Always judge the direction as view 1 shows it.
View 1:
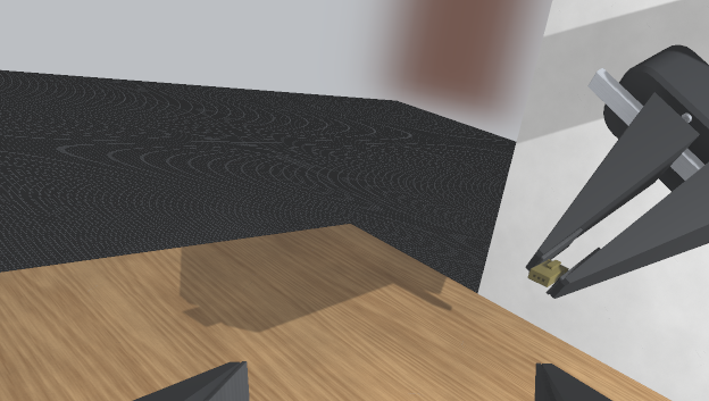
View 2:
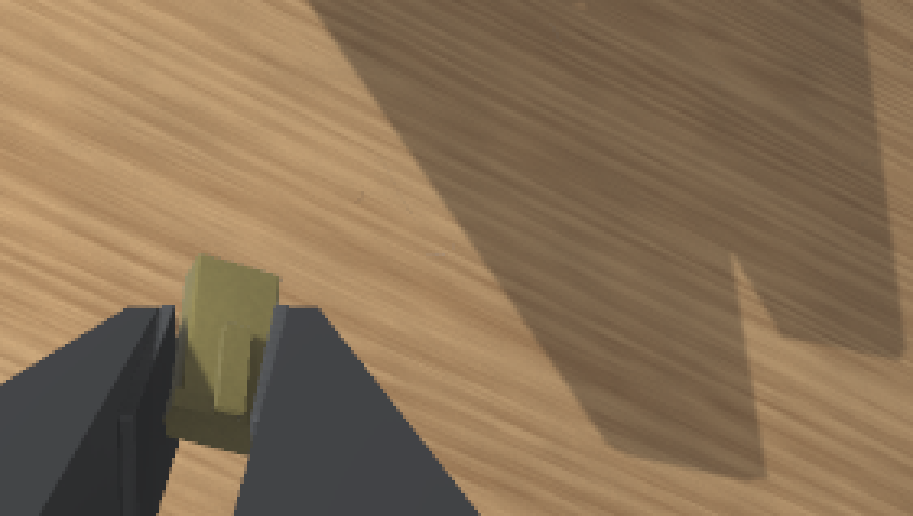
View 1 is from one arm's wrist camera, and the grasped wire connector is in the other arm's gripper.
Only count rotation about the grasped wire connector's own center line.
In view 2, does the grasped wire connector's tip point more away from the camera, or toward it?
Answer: Away
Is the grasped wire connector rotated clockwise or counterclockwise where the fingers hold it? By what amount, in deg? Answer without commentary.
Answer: 24 degrees counterclockwise
